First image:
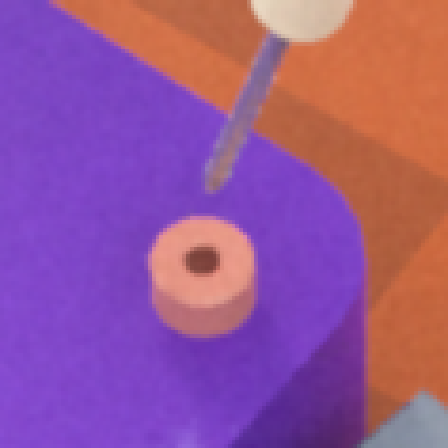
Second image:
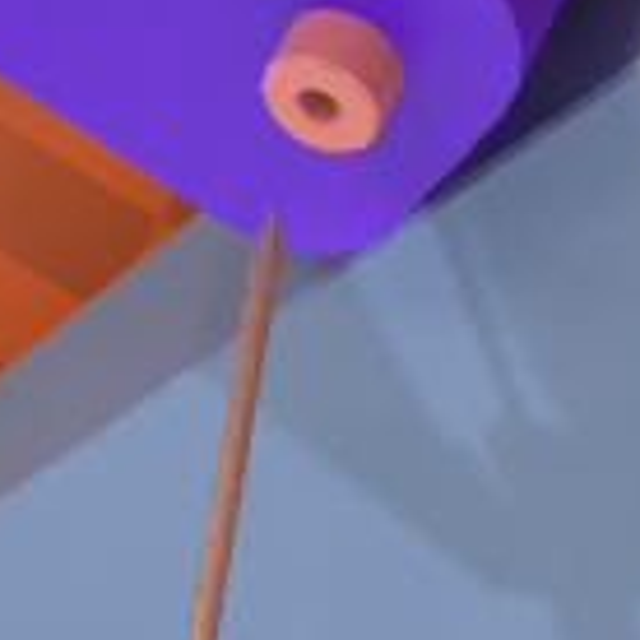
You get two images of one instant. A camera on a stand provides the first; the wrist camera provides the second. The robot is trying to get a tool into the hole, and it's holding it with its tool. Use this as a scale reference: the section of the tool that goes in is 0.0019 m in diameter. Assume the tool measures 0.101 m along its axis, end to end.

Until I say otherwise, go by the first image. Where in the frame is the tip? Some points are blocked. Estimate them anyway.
(208, 191)
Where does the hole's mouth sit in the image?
(202, 258)
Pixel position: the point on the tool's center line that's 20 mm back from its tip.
(252, 96)
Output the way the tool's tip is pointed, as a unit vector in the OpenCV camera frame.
[-0.22, 0.14, 0.96]
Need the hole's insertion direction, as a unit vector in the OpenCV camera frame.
[-0.03, 0.39, 0.92]
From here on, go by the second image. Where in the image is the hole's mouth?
(318, 108)
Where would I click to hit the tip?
(275, 205)
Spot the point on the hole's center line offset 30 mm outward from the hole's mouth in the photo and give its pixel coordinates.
(131, 453)
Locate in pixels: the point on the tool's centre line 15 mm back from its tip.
(239, 417)
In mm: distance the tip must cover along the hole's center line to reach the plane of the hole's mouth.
8.9 mm
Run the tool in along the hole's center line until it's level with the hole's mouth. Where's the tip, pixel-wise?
(327, 108)
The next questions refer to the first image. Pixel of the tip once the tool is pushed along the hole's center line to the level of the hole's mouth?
(211, 256)
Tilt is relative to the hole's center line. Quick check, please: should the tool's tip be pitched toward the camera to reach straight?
Yes
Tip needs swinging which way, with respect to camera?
Toward the camera.
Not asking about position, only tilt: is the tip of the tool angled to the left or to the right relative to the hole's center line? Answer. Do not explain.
left
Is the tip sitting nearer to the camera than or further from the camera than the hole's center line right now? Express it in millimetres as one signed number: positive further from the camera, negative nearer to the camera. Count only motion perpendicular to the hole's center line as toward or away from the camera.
+0.1
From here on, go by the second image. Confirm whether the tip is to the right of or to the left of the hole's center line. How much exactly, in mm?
0.6 mm right
